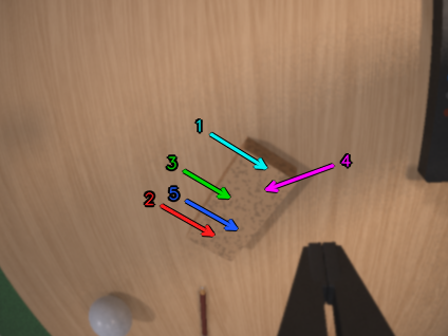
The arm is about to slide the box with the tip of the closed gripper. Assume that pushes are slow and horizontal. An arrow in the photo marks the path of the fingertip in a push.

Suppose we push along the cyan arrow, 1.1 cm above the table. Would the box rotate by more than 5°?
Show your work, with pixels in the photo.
The push goes from [211, 134] to [265, 167].
In the photo, it goes mostly right.
The center of mass is at [238, 204].
The push's line passes above the center of mass.
Pushing right, above the center of mass, turns it clockwise.
Answer: Yes.
